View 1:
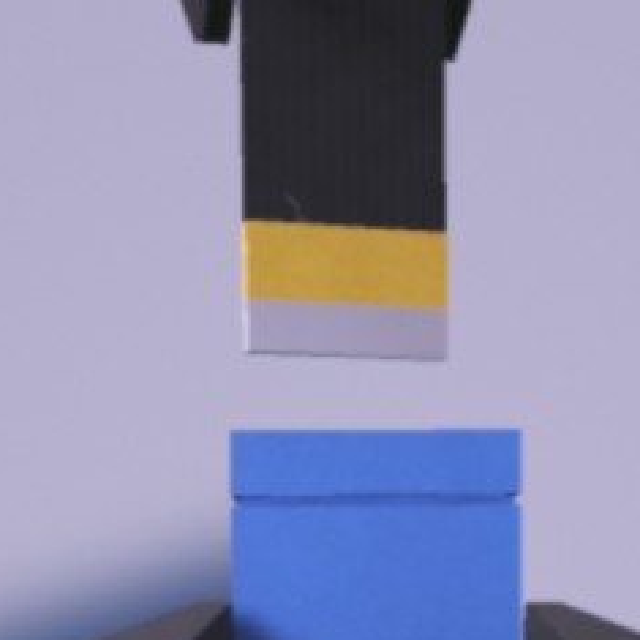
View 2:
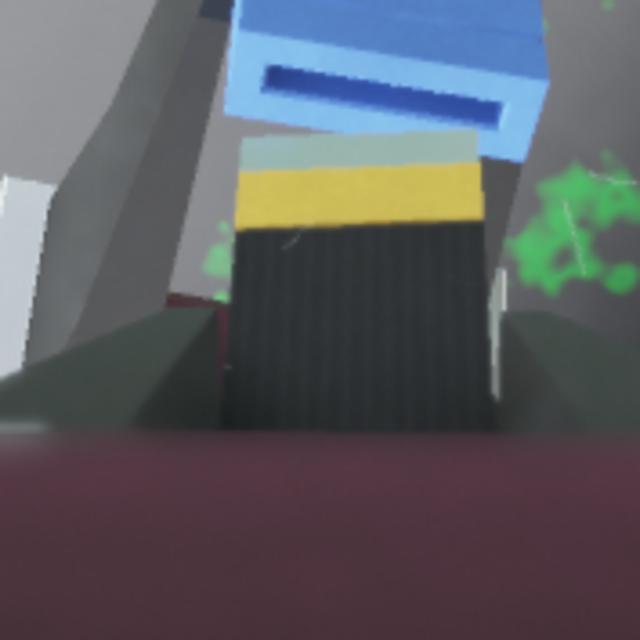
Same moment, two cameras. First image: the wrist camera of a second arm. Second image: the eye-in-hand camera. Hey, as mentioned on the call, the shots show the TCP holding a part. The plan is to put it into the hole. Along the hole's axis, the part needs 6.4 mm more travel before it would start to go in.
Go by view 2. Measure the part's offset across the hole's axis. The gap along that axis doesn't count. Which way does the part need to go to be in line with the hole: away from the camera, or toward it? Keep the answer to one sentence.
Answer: It needs to go away from the camera.
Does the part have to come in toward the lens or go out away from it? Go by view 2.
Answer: out
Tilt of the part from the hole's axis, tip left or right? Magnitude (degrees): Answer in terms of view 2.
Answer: 0 degrees
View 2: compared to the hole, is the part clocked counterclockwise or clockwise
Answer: counterclockwise
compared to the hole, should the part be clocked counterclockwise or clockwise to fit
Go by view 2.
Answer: clockwise
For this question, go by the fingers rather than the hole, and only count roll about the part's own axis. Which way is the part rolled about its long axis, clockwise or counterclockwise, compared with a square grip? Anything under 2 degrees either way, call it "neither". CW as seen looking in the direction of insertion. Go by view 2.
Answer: Counterclockwise
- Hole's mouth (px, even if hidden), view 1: (373, 435)
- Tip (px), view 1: (348, 356)
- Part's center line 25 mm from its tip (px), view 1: (343, 34)
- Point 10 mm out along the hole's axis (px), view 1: (372, 308)
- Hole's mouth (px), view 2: (385, 97)
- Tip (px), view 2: (359, 139)
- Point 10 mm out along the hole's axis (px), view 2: (385, 182)
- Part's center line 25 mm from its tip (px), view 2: (357, 381)
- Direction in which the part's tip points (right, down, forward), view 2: [0.01, -0.73, 0.69]
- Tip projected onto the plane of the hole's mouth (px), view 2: (360, 87)
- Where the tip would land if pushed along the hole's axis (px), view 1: (349, 436)
